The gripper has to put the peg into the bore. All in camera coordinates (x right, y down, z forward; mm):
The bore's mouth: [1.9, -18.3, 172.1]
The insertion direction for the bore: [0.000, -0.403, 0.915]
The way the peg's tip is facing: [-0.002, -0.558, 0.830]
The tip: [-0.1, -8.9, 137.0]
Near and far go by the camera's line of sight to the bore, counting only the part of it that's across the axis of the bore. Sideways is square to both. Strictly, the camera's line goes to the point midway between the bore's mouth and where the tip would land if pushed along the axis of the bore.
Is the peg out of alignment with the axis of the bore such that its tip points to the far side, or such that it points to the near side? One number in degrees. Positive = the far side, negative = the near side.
-10
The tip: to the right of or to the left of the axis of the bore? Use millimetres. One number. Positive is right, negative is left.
-1.9
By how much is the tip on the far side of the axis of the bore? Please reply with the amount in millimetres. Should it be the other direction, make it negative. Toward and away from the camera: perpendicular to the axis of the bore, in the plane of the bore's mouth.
-5.6
